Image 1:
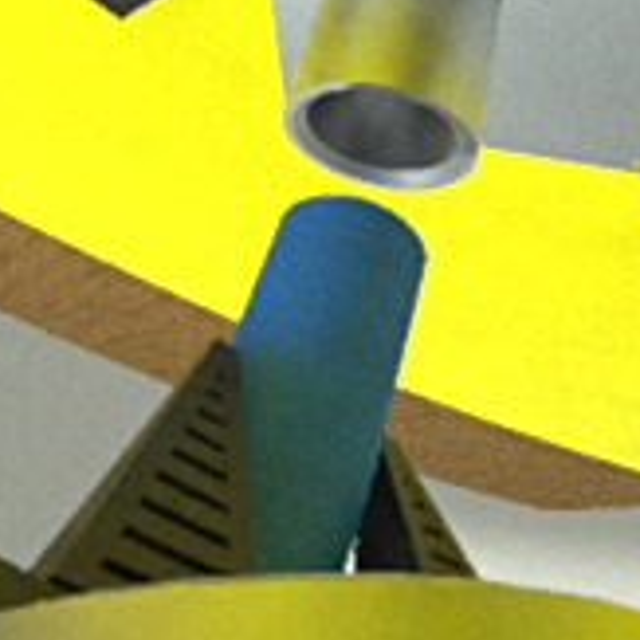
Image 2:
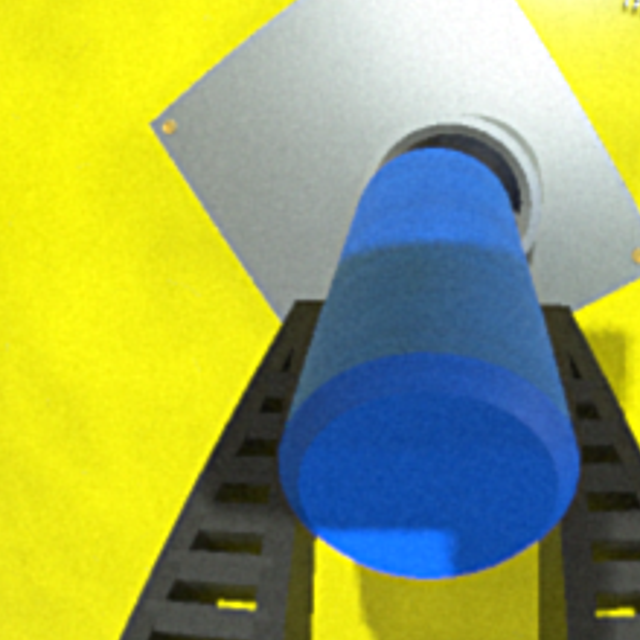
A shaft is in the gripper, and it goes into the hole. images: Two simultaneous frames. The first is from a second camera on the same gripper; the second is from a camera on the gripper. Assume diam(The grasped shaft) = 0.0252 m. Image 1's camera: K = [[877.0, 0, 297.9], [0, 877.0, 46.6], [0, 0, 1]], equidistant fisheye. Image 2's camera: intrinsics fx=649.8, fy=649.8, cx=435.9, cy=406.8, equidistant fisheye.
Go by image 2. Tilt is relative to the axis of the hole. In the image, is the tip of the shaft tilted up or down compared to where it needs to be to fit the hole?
up

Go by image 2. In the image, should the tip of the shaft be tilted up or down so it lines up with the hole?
down

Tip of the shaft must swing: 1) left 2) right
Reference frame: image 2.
2
